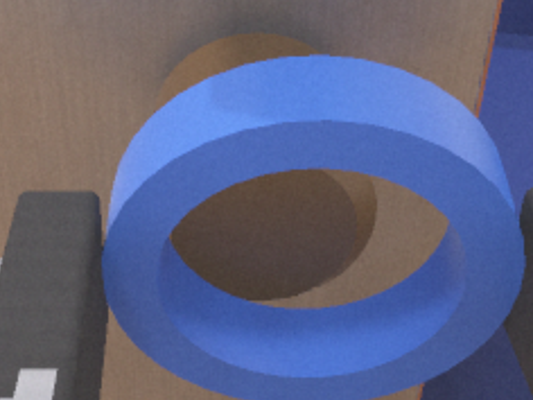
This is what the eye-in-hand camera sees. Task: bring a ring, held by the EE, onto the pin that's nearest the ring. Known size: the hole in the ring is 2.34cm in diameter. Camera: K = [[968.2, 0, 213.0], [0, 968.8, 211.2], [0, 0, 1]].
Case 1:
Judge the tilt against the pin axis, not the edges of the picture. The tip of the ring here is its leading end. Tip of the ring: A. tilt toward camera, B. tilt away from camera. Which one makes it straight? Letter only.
B
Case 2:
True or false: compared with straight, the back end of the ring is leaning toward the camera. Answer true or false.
false
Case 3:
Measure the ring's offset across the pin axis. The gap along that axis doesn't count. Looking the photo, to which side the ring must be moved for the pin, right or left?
Left
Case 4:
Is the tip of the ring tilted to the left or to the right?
The tip is tilted to the right.
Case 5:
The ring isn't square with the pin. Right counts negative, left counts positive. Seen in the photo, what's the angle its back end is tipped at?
4°
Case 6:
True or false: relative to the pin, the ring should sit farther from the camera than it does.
True
